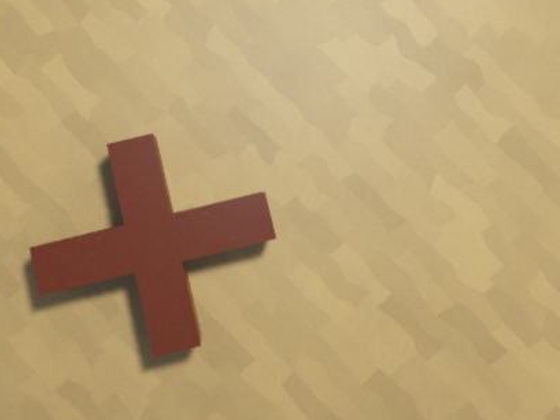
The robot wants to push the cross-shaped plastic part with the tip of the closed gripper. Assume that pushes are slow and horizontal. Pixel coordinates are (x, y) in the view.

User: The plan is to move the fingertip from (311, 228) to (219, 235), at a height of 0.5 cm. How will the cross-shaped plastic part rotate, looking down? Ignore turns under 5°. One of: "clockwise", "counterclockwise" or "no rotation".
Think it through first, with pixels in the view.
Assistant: In the view, it goes mostly left.
The center of mass is at (155, 241).
The push's line passes through the center of mass.
Pushing left, through the center of mass, slides it with almost no turn.
Answer: no rotation
